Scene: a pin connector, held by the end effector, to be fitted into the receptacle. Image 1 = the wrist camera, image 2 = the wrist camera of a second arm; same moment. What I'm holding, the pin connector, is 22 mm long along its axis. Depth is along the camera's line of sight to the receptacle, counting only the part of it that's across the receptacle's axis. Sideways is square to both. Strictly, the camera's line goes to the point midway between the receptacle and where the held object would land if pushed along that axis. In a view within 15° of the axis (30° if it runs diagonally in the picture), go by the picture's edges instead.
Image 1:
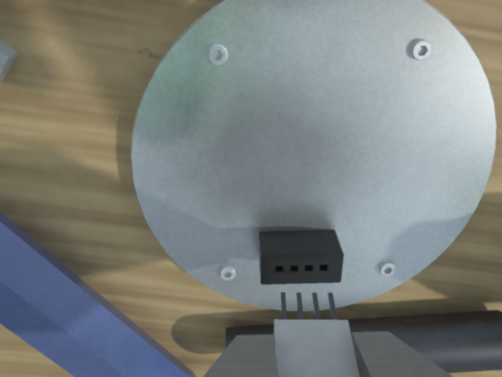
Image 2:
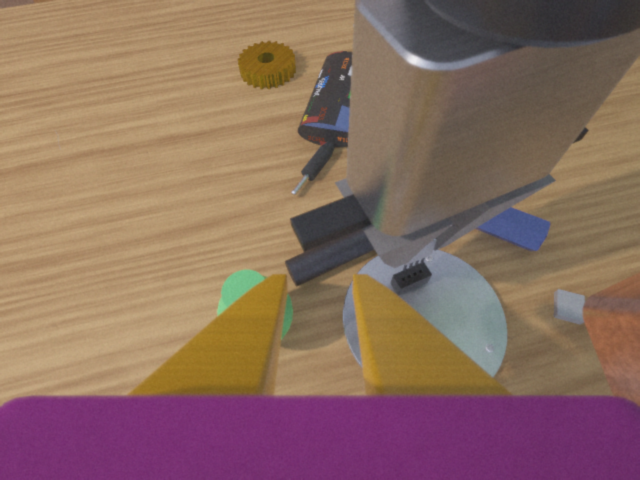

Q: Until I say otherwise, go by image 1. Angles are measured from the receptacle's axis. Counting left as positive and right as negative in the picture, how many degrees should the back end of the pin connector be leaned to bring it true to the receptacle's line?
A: -4°
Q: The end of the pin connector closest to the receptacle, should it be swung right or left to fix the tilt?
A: It should be swung left.
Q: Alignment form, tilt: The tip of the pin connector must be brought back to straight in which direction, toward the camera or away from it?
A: The tip must be brought back 6° away from the camera.
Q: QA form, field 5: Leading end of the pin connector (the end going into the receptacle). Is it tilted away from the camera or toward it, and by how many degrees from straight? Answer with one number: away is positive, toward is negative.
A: -6°
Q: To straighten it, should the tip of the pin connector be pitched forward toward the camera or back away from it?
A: The tip should be pitched back away from the camera.
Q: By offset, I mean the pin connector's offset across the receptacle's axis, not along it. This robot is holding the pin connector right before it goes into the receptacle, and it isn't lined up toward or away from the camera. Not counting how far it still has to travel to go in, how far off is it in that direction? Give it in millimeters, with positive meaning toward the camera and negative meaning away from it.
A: -1.5 mm
